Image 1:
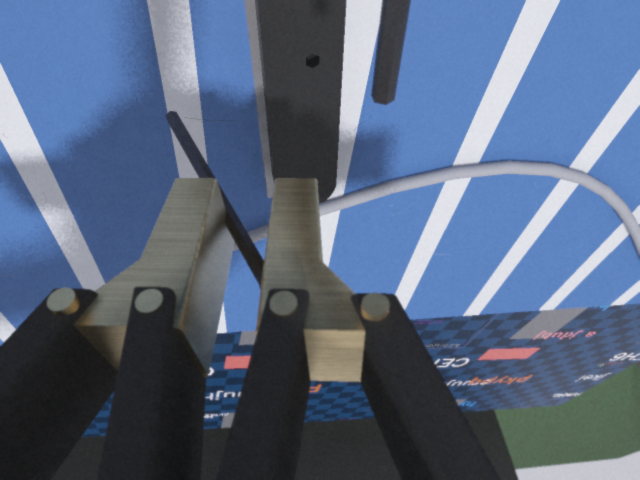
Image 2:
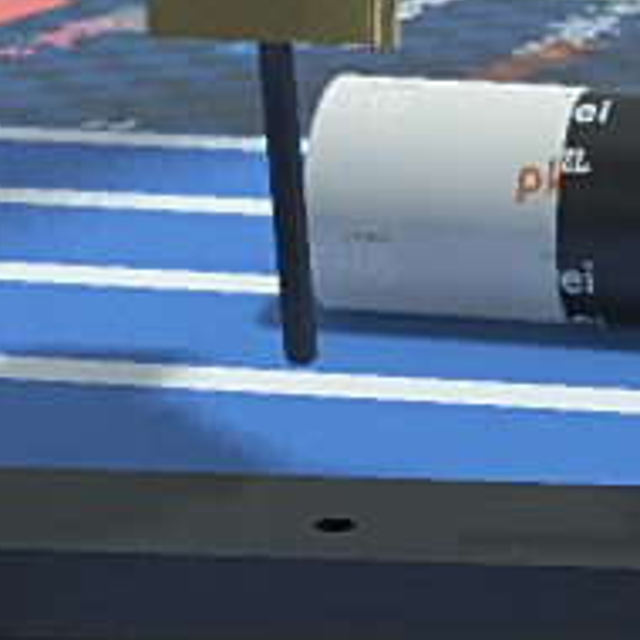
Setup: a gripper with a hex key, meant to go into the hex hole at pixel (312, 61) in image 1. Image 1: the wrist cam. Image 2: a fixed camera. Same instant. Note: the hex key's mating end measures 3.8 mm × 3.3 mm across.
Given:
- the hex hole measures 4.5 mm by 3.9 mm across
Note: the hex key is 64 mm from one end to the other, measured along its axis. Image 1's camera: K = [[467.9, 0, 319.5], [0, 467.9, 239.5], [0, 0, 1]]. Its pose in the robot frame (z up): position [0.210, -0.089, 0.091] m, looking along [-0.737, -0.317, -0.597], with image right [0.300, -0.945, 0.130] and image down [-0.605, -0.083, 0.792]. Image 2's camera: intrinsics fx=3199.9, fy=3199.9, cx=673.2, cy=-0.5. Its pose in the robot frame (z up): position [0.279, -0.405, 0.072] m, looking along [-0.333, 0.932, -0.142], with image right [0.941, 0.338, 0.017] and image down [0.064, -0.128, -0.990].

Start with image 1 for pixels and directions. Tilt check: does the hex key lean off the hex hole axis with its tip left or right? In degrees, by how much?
17.7 degrees left
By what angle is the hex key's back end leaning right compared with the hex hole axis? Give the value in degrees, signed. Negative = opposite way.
+17.7
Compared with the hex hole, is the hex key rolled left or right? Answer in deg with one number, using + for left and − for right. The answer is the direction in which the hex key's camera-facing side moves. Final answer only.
+2.5
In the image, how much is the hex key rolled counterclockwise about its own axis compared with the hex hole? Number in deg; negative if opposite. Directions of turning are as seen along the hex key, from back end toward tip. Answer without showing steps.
+2.5
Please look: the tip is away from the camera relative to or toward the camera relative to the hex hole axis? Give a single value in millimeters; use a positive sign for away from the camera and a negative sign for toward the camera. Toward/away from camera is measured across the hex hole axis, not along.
+9.0
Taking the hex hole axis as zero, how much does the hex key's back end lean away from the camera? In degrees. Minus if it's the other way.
+0.9
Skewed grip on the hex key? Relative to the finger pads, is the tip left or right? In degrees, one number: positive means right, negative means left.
-31.3
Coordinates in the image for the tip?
[171, 115]
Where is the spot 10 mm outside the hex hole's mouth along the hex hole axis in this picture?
[319, 82]
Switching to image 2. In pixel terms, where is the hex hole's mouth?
[334, 525]
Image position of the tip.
[301, 358]
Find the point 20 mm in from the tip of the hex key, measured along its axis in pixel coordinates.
[289, 210]
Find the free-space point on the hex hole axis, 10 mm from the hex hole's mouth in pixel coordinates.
[333, 430]
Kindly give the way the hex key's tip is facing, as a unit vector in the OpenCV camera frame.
[0.01, 0.87, 0.50]
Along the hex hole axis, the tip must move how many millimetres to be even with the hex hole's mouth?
3.5 mm
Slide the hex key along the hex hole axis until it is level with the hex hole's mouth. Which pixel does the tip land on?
[301, 388]
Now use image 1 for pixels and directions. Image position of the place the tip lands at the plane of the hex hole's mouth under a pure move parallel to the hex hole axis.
[171, 107]
